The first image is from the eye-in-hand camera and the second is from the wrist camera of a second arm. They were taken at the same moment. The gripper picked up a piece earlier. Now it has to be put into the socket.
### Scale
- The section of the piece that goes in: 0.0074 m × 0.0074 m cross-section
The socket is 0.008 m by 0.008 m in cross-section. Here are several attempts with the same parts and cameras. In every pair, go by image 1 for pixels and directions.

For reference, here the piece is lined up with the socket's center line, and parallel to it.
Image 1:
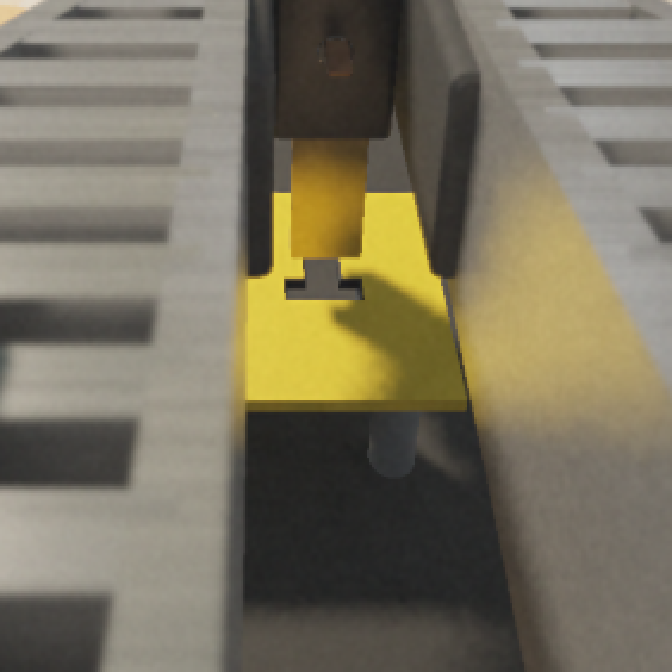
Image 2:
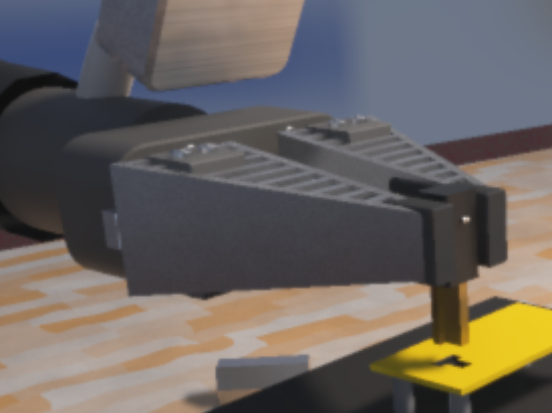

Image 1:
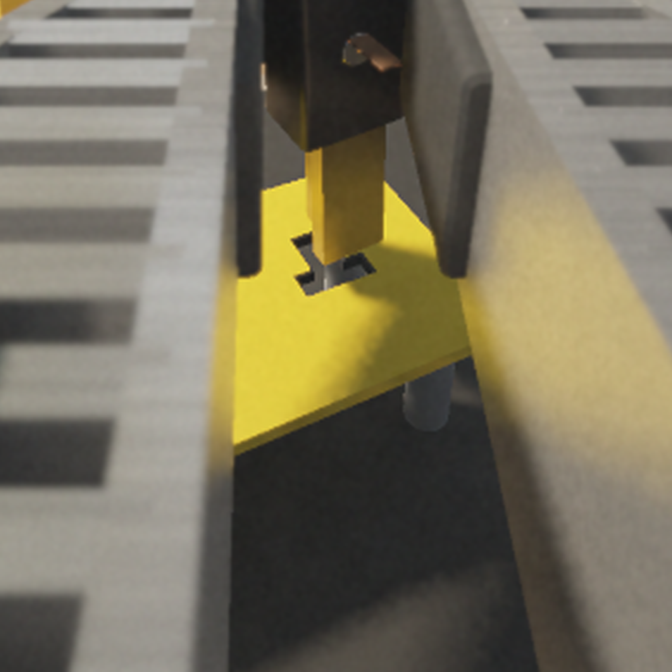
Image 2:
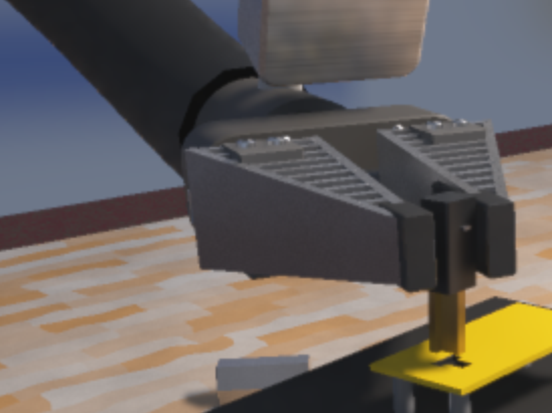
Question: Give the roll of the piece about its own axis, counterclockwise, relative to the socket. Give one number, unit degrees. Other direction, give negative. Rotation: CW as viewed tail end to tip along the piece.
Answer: +2
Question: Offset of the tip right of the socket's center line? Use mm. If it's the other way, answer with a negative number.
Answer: +1.2
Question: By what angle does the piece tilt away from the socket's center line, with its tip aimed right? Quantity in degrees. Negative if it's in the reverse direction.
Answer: +2
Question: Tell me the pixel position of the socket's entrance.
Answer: [323, 257]
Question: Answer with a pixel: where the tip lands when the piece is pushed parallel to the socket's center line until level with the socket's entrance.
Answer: [334, 256]

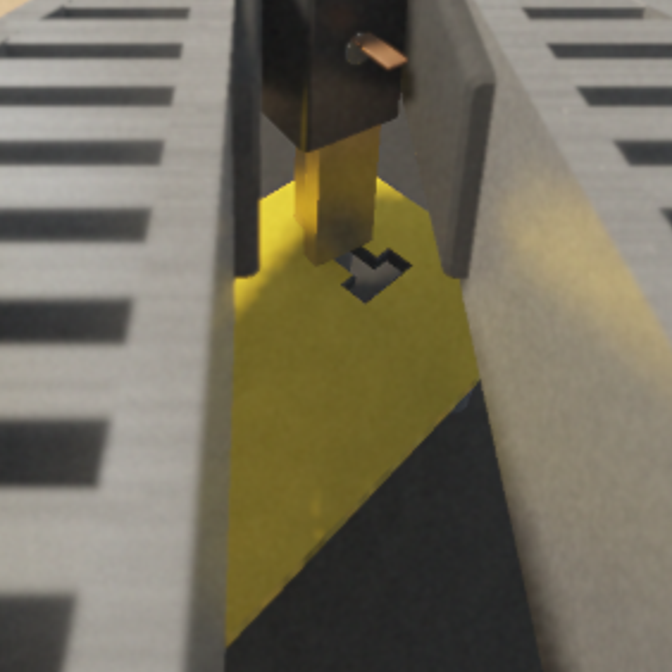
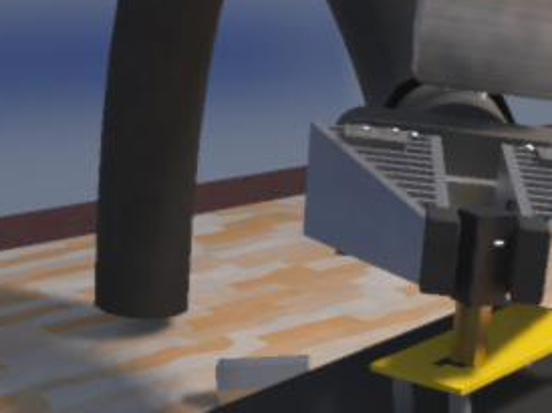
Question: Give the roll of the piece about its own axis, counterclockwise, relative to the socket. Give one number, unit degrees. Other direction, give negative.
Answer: -15
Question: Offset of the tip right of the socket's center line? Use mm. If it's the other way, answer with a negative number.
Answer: -4.2
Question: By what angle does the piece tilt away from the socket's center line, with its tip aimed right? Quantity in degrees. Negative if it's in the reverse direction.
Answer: +8
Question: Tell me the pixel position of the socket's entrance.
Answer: [358, 260]
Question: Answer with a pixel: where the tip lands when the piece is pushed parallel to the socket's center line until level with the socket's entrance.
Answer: [323, 238]

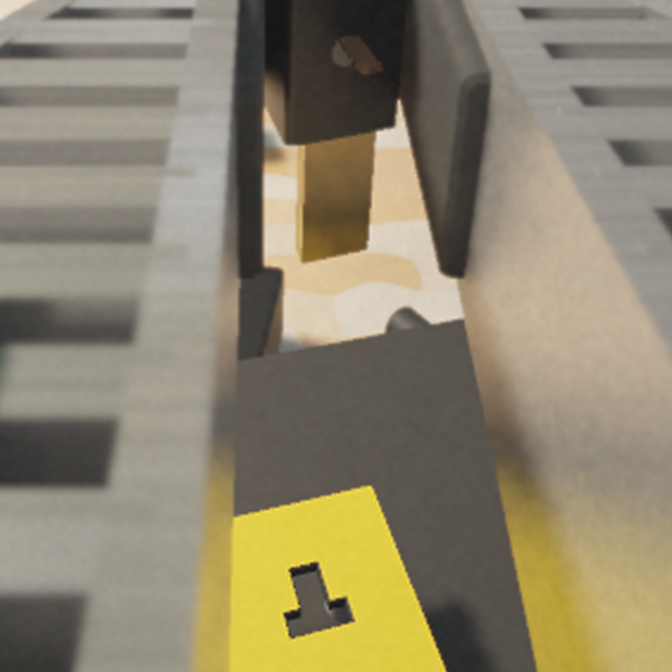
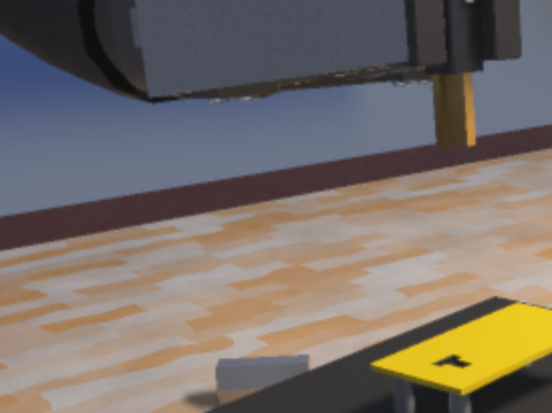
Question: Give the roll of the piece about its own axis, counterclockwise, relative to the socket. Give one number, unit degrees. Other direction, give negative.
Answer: +2
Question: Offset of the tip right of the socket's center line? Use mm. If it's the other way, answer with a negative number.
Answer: -1.0
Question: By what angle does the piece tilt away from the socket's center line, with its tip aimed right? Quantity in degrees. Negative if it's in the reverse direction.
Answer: 0
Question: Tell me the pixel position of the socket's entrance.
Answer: [312, 596]
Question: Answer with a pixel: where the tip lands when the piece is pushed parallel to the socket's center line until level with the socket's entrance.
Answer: [306, 562]
